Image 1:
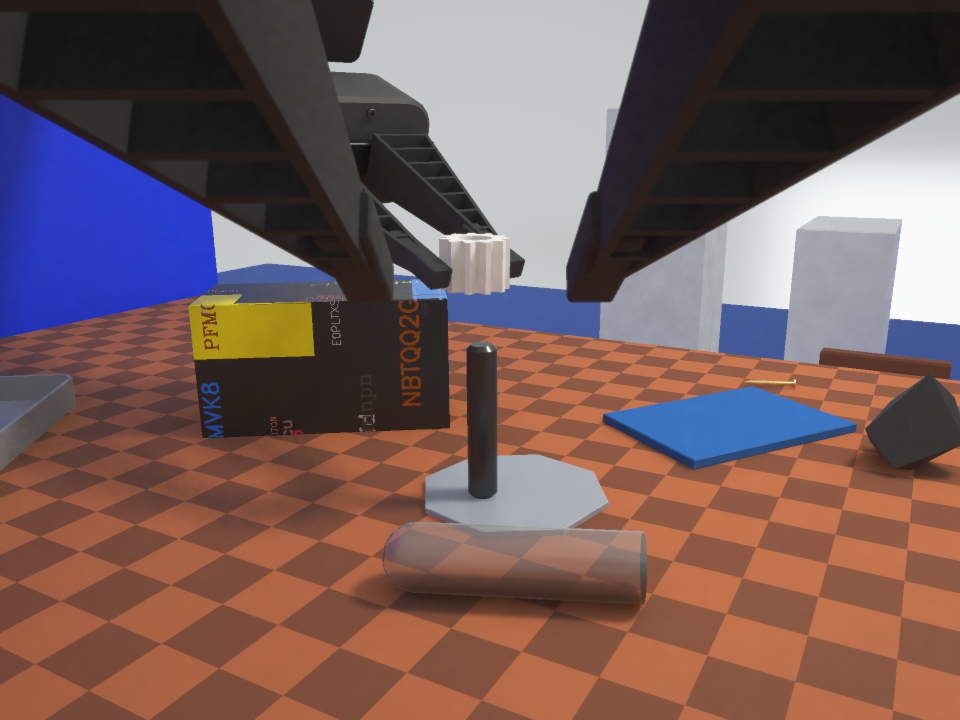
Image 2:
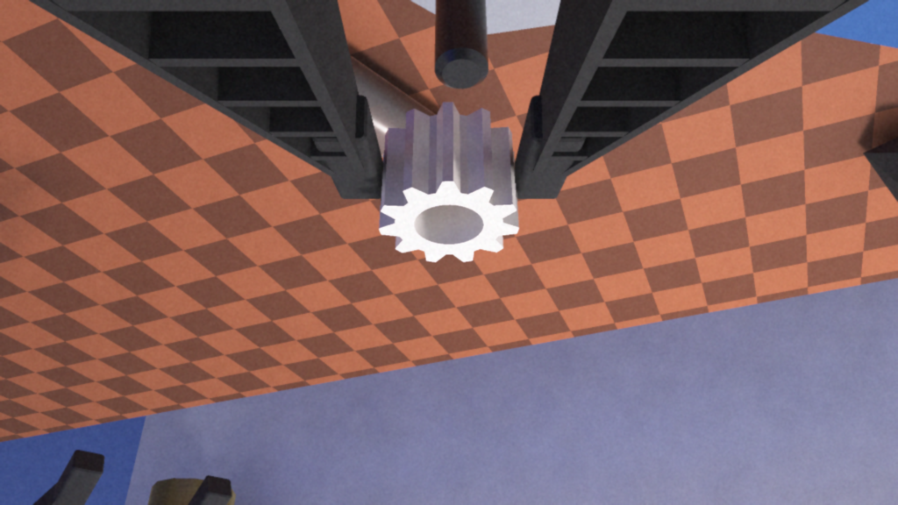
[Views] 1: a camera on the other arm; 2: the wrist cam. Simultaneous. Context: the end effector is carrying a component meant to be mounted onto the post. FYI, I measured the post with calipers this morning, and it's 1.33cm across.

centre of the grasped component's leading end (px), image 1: (474, 287)
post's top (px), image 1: (481, 344)
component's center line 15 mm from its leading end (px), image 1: (474, 252)
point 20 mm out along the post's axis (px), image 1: (481, 298)
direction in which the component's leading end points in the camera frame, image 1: [-0.01, 0.96, 0.29]
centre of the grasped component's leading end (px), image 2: (448, 148)
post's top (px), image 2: (461, 74)
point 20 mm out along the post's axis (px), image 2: (462, 134)
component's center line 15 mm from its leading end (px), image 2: (448, 202)
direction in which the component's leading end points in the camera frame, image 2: [0.00, -0.84, 0.54]
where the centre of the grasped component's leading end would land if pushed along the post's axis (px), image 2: (448, 72)
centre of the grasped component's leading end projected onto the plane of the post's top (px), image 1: (474, 345)

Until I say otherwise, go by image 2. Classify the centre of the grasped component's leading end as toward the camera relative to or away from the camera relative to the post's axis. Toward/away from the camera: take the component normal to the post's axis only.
toward

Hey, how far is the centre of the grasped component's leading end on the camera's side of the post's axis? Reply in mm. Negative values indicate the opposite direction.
1

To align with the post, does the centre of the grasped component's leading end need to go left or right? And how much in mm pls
right, 3 mm

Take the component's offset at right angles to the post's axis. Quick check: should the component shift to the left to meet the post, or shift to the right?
It should shift to the right.

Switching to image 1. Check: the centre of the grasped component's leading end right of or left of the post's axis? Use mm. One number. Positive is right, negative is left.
-3

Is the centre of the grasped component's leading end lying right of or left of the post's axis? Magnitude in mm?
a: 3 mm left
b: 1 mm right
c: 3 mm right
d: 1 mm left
a

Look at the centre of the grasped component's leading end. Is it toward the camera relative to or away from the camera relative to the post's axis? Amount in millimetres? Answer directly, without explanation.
toward, 1 mm
